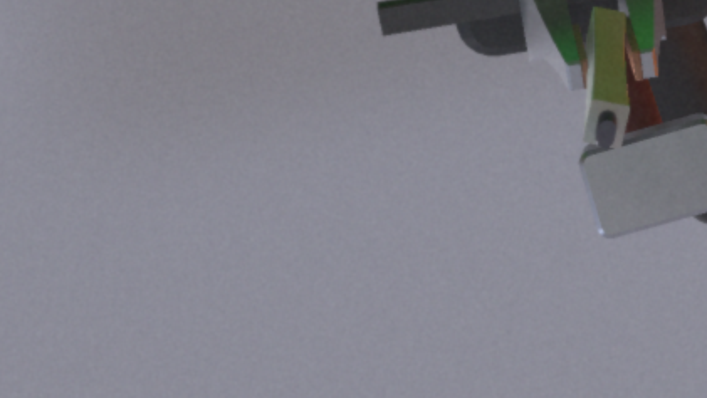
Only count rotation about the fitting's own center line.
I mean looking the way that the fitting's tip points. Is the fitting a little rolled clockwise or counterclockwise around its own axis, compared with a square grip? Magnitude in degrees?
Counterclockwise, 19.8 deg
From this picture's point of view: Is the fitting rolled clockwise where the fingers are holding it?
Yes
